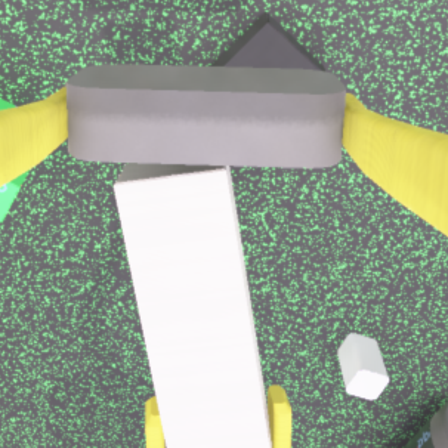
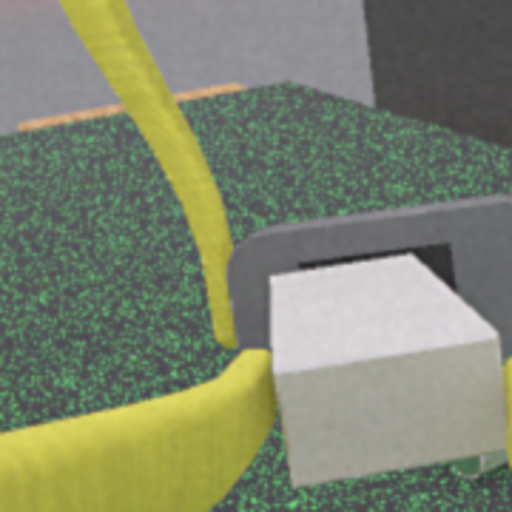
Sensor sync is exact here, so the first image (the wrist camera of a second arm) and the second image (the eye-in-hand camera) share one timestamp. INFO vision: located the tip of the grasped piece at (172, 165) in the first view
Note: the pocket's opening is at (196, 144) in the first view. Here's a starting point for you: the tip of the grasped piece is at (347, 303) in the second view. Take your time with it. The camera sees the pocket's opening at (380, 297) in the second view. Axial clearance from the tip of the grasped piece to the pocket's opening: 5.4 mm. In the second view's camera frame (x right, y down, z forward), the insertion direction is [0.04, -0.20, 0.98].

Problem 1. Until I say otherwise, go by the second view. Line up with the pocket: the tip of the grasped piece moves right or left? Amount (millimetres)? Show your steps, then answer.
Tip at (347, 303), pocket at (380, 297)
Gap along the axis ≈ 5.4 mm
Pushed straight in, it lands at (350, 298)
Its miss has a component of 30.1 px left
Scale that way ≈ 5.35 px/mm
Offset = 30.1 / 5.35 = 5.6 mm
Answer: Right, 5.6 mm

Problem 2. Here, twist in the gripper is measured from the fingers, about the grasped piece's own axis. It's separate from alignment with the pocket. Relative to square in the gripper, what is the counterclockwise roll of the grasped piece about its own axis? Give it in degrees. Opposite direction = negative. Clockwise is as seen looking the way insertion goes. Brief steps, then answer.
Across its tip, its midline runs from (279, 313) to (413, 292)
Square in the fingers, that would run from (278, 302) to (414, 303)
So it's rolled about 9° counterclockwise
Answer: 9
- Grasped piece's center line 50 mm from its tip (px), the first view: (205, 350)
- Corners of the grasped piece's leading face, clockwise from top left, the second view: (273, 278), (408, 257), (418, 327), (285, 348)
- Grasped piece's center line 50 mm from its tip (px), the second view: (371, 357)
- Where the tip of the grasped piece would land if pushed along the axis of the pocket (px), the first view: (172, 144)

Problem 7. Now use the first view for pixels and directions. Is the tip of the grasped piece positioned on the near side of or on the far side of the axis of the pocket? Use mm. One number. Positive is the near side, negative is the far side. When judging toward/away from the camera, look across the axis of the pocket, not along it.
0.2
